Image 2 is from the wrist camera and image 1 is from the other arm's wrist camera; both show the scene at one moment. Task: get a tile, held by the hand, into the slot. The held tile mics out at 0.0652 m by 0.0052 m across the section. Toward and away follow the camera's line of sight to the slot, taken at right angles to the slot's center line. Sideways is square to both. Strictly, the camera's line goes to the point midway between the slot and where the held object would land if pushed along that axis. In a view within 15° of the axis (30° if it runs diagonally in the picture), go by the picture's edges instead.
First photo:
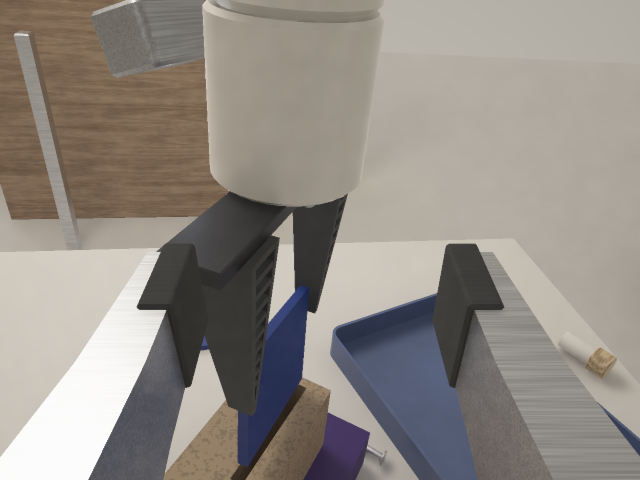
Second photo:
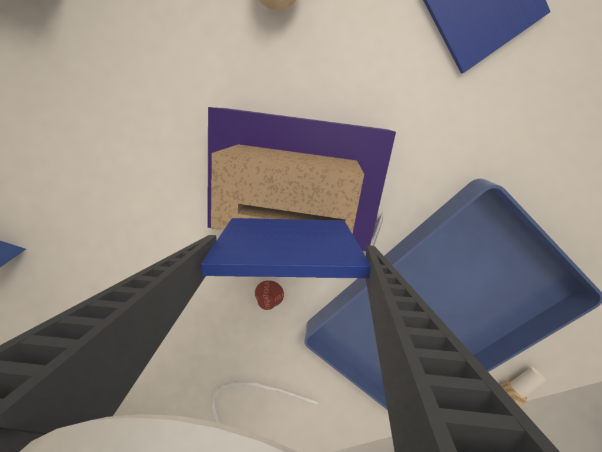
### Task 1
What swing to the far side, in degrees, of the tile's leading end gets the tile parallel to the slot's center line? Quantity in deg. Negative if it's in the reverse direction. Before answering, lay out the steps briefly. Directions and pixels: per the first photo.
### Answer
Leading end at [273, 416]
50 mm back along its center line: [277, 338]
If it were straight, that would be at [276, 348]
The difference has a component of 10.7 px to the far side
At about 1.57 px/mm, that's 10.7 / 1.57 = 6.8 mm
Its back end leans asin(6.8 / 50) = 8° that way, so its leading end points to the near side
Answer: 8

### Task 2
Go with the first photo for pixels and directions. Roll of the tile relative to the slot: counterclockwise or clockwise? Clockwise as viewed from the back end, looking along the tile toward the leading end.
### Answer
counterclockwise
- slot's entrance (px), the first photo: [271, 429]
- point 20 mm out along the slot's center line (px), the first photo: [273, 405]
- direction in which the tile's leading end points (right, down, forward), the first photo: [-0.08, 0.90, 0.44]
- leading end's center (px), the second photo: [288, 223]
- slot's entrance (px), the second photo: [290, 216]
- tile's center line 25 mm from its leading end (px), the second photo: [288, 238]
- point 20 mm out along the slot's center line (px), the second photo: [286, 228]
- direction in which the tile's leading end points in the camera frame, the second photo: [-0.03, -0.31, 0.95]
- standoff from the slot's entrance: 10.9 mm
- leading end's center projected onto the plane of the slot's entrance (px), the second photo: [290, 217]
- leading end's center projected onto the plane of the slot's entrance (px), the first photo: [272, 429]

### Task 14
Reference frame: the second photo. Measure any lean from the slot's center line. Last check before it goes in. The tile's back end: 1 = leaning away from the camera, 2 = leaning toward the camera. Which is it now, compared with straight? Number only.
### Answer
2

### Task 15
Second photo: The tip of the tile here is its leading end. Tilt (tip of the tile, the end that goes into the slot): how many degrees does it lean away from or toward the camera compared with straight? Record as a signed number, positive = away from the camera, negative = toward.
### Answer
5°

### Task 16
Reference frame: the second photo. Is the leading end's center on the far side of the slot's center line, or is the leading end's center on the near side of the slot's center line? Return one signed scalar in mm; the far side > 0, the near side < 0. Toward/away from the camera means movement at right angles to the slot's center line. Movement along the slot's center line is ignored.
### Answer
0.4
